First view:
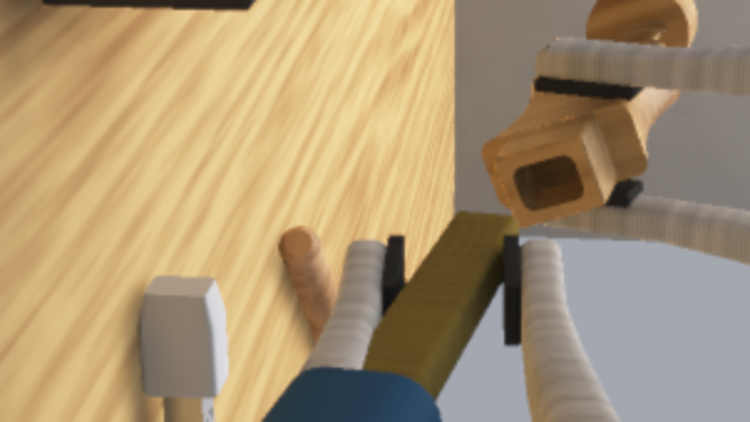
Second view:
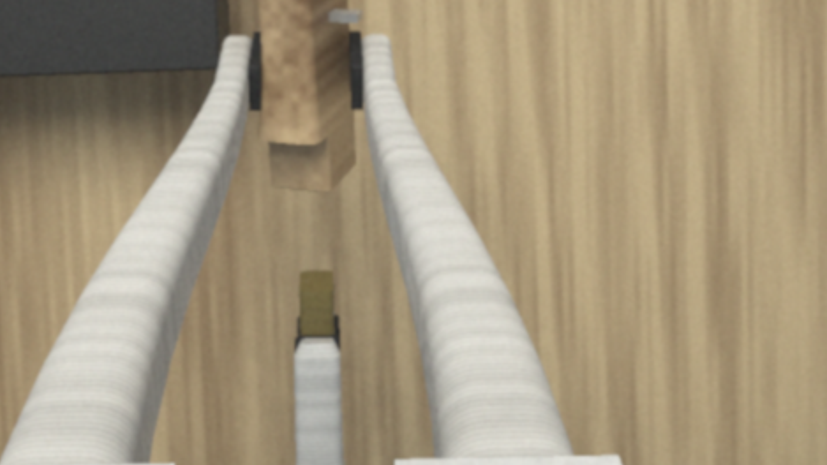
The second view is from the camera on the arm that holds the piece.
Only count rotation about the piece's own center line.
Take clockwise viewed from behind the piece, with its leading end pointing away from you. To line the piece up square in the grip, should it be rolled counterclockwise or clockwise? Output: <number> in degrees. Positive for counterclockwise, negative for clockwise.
21

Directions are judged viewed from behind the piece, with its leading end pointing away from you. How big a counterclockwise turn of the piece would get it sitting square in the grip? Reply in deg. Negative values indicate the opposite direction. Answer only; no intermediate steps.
21

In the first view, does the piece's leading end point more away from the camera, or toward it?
toward

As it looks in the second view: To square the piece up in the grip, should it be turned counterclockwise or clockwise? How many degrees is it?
21° counterclockwise
